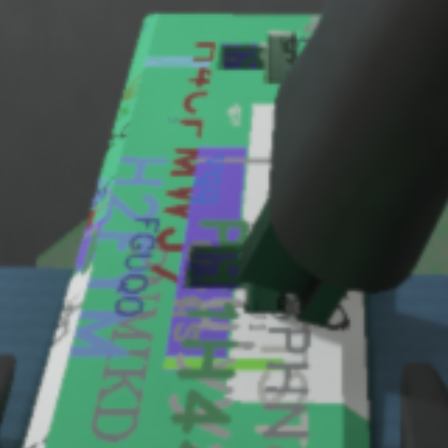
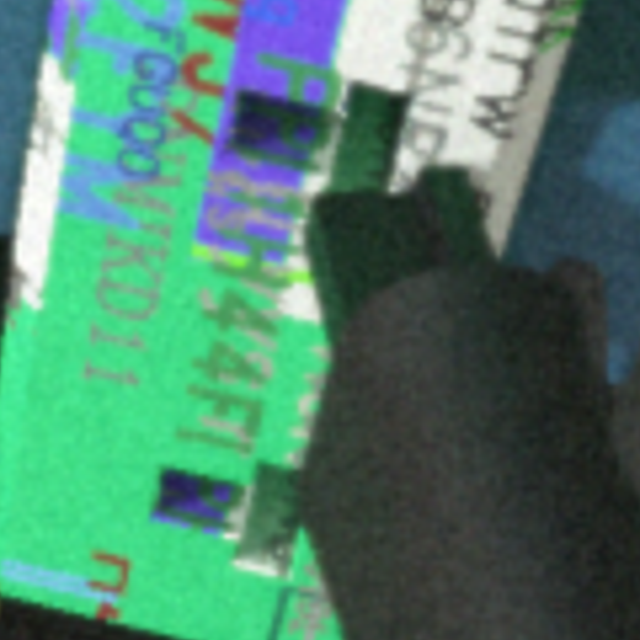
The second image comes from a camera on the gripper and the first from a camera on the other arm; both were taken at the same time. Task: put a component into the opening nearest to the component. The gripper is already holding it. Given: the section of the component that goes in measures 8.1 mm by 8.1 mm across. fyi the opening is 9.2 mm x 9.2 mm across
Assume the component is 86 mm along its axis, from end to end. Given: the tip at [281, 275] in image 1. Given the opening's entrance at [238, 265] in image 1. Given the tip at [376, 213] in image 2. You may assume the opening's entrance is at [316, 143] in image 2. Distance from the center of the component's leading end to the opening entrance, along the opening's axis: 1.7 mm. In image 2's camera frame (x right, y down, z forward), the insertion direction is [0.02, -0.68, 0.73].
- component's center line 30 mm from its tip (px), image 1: [420, 33]
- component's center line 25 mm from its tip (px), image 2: [484, 578]
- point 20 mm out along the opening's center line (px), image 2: [249, 393]
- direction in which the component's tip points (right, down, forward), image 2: [-0.31, -0.75, 0.59]
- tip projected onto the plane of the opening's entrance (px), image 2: [381, 194]
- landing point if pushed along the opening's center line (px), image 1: [282, 288]
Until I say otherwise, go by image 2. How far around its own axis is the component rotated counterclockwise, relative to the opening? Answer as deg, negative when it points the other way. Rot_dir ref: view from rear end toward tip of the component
0
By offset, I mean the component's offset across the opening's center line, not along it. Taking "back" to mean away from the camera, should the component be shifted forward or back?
forward
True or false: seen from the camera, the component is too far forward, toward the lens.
False
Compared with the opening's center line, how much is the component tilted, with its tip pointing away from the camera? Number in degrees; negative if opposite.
-3
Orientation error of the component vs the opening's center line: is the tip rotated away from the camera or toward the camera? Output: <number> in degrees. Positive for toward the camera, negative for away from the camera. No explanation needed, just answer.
3
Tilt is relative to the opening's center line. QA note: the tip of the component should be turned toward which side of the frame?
Right
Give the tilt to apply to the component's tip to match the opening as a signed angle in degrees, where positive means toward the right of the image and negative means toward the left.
+21°
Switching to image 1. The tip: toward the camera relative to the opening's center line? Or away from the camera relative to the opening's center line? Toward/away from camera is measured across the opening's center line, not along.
toward
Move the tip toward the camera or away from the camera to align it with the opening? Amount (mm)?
away, 2.6 mm
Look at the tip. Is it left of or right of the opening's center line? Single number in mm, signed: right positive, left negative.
3.9
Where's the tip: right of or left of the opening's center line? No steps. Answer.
right
